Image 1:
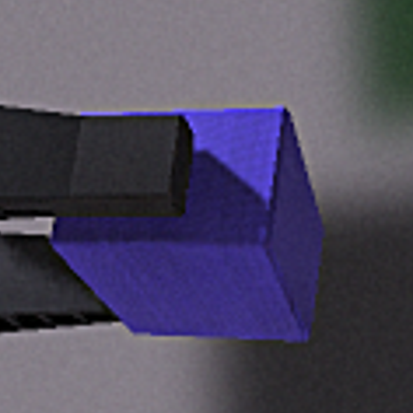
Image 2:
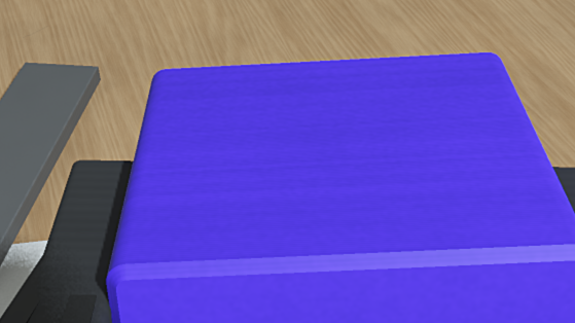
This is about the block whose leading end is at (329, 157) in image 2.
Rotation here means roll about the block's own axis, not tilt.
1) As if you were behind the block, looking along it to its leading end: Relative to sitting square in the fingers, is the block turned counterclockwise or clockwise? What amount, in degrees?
4 deg counterclockwise
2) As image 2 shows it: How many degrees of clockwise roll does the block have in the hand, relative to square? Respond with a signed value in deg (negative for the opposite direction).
-4
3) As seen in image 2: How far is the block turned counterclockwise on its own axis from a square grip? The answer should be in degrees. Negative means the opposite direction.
4
